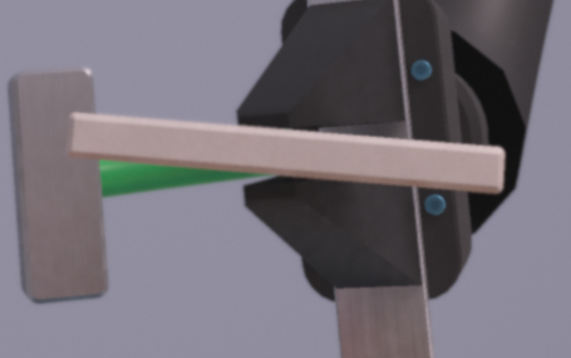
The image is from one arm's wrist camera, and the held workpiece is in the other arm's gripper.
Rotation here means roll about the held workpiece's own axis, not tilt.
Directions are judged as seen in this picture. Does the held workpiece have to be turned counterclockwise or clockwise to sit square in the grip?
counterclockwise
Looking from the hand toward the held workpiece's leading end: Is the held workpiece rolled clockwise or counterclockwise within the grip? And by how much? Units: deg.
9 degrees counterclockwise
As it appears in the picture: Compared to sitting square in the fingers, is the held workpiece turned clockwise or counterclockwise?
clockwise
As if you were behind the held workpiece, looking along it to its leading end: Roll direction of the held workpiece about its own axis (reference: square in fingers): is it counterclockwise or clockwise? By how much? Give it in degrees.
9 degrees counterclockwise
